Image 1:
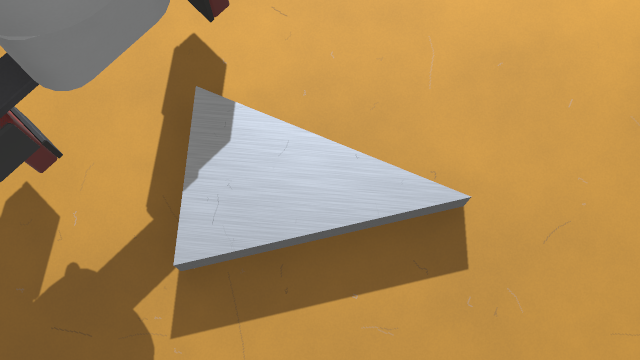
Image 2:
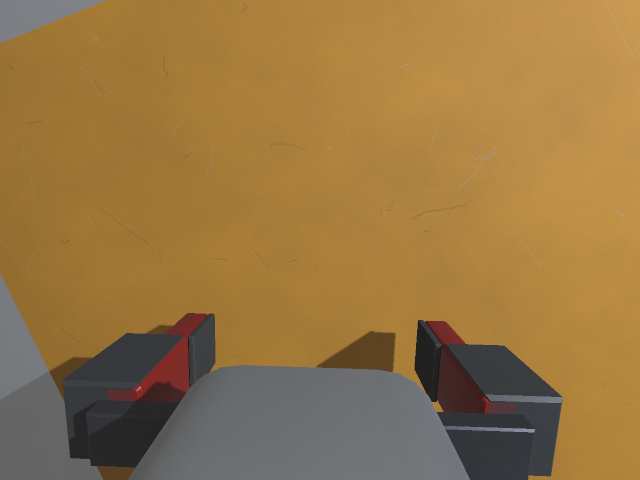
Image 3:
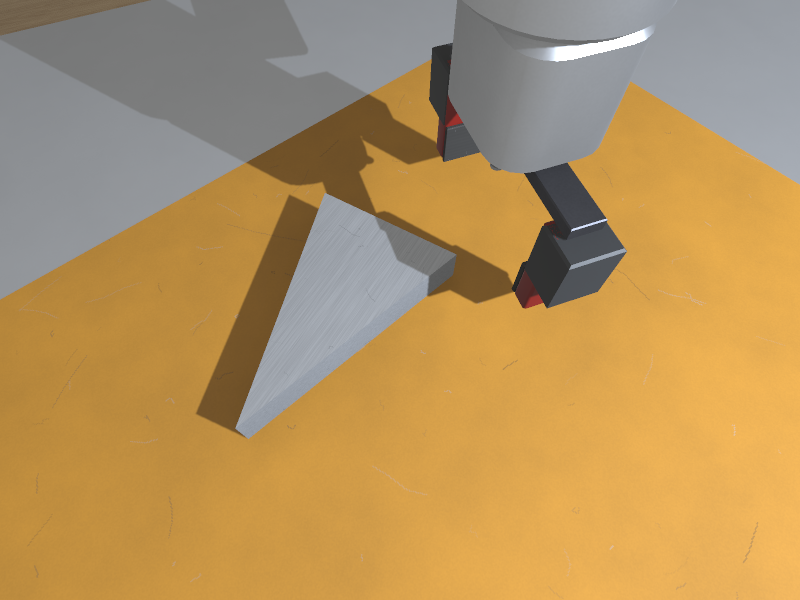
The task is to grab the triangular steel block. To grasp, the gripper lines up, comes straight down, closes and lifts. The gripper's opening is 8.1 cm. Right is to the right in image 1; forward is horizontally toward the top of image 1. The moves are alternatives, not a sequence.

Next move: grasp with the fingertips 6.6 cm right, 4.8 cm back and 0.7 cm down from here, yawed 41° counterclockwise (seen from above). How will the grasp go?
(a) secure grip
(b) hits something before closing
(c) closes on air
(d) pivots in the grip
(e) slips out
a

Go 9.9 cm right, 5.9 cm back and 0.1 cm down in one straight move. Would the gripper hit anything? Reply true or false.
true
